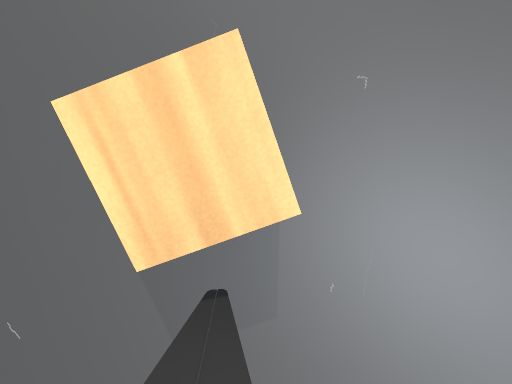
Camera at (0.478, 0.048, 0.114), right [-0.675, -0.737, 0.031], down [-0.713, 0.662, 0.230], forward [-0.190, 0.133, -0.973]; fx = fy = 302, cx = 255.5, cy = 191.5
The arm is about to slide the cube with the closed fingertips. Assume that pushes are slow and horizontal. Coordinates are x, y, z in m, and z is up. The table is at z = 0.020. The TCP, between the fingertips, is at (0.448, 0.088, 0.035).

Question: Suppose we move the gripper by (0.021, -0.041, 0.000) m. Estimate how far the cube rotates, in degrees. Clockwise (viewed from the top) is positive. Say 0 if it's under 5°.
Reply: -36
